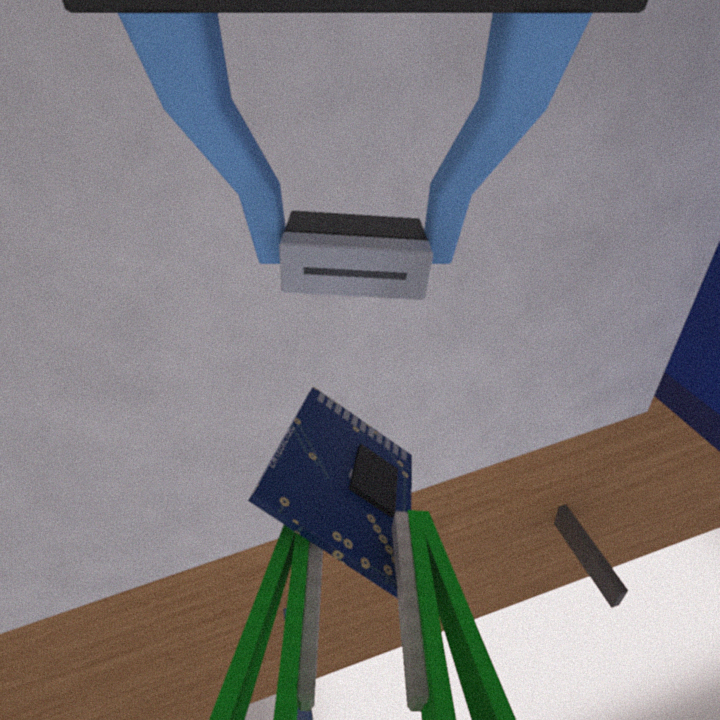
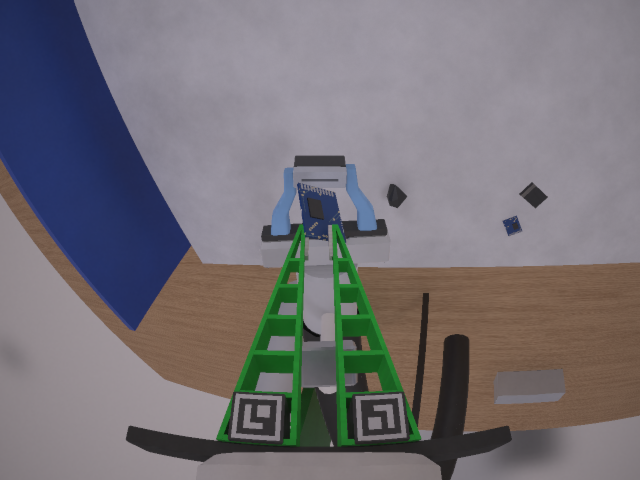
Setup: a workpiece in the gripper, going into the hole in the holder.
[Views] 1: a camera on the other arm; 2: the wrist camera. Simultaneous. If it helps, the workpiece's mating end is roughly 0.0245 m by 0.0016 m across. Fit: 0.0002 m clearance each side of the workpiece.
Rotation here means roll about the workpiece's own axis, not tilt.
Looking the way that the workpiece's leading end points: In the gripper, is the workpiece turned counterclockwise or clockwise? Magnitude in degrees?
Clockwise, 31.8°
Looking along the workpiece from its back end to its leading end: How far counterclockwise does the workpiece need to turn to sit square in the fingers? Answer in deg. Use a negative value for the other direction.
31.8
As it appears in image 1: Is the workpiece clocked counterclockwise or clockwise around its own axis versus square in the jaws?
Clockwise
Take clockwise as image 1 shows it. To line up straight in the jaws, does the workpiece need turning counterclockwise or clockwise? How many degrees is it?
Counterclockwise, 31.8°
